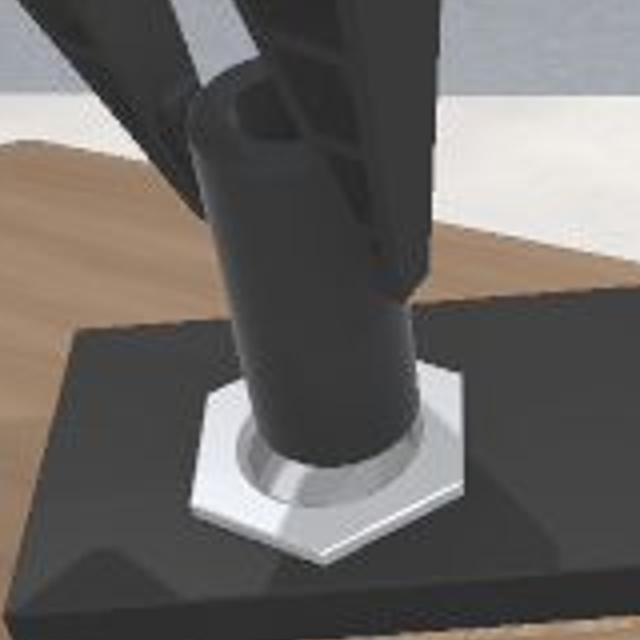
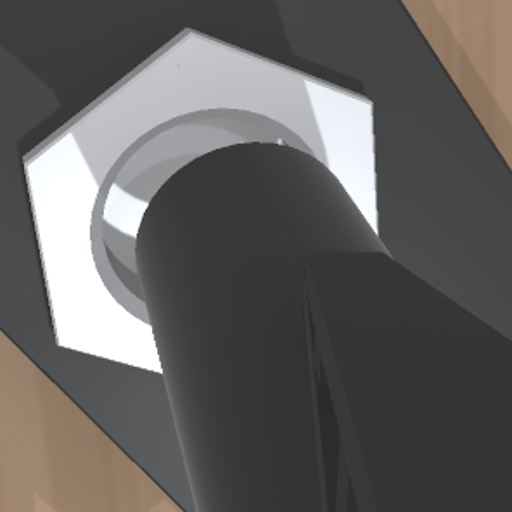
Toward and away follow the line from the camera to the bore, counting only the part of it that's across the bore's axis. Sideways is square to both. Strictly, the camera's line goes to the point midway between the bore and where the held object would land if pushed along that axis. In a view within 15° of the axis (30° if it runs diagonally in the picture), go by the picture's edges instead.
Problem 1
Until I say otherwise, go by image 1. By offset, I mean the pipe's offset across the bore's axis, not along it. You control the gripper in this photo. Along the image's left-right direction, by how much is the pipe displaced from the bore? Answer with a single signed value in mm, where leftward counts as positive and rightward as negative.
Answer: -2.5 mm

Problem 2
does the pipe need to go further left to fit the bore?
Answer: yes

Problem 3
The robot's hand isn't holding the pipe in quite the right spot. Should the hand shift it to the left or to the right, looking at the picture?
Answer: It should shift it to the left.

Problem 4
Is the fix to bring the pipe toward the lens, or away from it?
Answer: Toward the lens, 2.0 mm.

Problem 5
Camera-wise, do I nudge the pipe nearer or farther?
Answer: nearer

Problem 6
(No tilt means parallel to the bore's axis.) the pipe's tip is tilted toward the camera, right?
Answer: no

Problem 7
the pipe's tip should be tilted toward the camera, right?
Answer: yes

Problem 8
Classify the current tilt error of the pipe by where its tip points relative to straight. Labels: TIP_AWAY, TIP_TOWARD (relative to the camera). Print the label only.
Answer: TIP_AWAY
